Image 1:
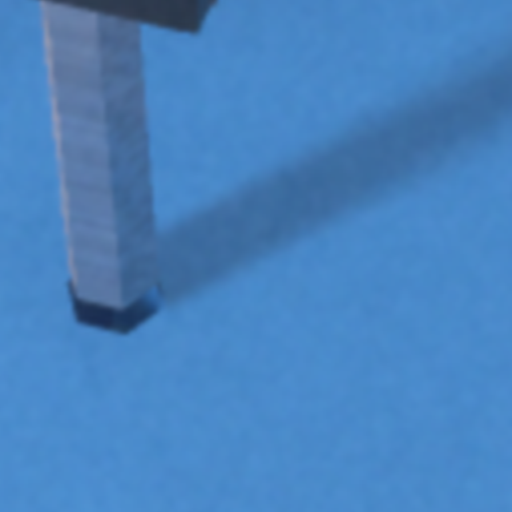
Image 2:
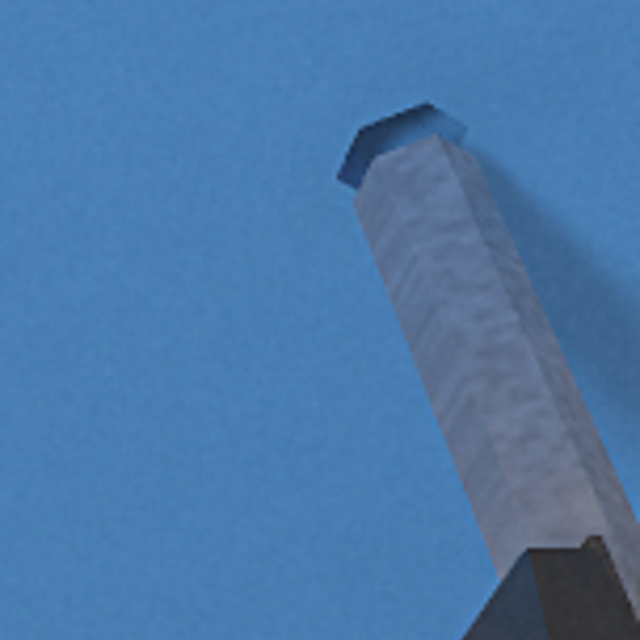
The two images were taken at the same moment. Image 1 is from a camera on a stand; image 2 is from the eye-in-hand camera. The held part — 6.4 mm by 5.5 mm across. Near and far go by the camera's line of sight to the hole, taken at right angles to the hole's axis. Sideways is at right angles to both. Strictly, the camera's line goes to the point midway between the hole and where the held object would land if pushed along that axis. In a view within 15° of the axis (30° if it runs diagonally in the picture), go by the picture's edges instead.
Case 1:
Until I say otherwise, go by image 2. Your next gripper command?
It's lined up and straight, so slide it straight in.
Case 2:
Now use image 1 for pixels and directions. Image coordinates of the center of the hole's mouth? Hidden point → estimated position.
(116, 294)
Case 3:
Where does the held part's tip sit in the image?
(114, 275)
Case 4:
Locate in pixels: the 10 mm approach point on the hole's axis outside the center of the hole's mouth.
(108, 198)
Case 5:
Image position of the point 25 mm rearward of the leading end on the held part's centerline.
(90, 17)
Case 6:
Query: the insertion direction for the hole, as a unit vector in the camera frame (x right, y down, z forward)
[0.05, 0.55, 0.83]
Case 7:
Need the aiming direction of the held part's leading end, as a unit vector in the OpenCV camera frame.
[0.06, 0.55, 0.83]
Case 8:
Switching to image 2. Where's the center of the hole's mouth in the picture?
(401, 153)
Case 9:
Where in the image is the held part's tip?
(411, 175)
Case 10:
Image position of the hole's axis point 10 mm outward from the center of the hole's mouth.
(451, 274)
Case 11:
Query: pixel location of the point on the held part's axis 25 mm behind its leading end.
(549, 505)
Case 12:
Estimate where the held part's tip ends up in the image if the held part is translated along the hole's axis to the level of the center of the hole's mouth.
(401, 152)
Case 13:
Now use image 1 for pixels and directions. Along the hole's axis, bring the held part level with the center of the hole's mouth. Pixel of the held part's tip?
(115, 294)
